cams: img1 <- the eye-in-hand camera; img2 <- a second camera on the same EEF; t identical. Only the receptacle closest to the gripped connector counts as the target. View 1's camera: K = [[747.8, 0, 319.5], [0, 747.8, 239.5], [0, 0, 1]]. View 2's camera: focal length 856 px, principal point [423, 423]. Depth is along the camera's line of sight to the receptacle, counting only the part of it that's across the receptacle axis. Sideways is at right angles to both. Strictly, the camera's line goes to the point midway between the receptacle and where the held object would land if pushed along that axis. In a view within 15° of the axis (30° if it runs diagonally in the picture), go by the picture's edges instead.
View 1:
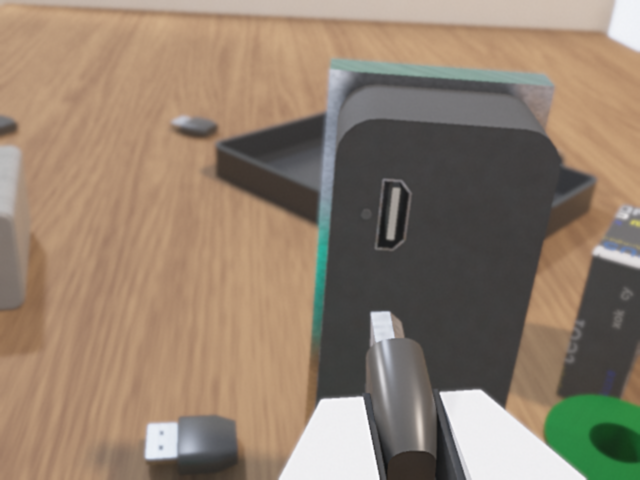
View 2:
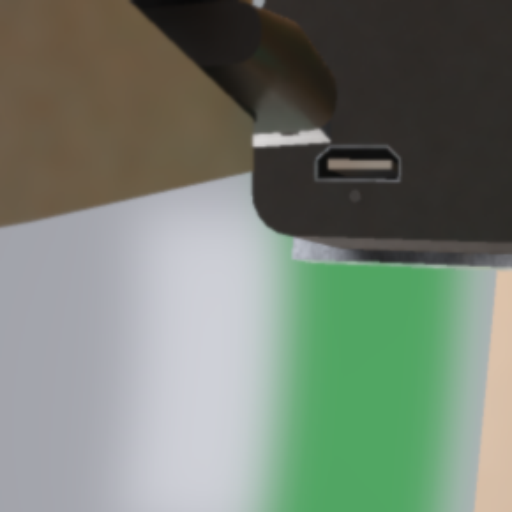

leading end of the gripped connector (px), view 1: [385, 345]
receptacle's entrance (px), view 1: [393, 215]
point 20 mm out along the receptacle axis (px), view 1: [399, 265]
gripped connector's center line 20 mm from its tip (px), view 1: [403, 450]
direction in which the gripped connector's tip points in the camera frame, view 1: [-0.05, -0.57, 0.82]
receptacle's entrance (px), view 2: [357, 163]
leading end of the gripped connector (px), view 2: [276, 127]
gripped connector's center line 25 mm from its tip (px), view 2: [189, 42]
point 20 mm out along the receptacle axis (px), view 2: [308, 137]
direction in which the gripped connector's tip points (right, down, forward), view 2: [0.16, -0.02, 0.99]
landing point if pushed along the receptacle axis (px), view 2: [379, 180]
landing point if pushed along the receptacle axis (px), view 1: [377, 233]
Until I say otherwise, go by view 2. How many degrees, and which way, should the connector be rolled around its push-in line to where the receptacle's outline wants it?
5° clockwise.
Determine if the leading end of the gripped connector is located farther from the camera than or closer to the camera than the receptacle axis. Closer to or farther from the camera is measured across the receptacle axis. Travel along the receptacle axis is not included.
closer
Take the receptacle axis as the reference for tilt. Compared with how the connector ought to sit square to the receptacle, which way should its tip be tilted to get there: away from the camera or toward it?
Toward it
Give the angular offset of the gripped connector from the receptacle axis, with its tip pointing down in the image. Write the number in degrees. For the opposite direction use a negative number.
8
